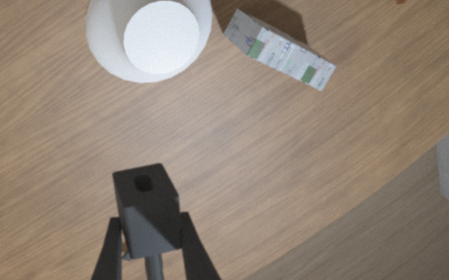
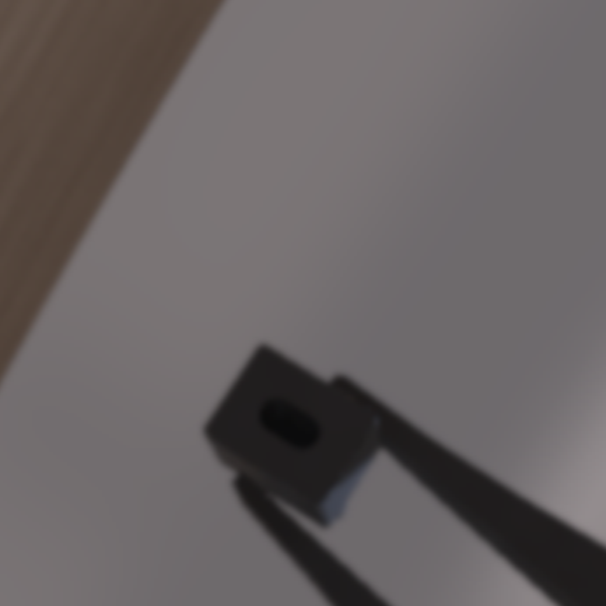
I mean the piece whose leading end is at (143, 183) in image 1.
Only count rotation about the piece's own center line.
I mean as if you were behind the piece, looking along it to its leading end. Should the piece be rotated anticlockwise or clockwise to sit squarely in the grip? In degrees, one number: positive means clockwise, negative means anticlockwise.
-11

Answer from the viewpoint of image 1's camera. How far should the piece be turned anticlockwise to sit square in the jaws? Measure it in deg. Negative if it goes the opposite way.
-11

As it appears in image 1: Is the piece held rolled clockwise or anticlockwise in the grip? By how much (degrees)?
anticlockwise, 11°

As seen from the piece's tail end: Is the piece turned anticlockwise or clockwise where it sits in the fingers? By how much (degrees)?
clockwise, 11°
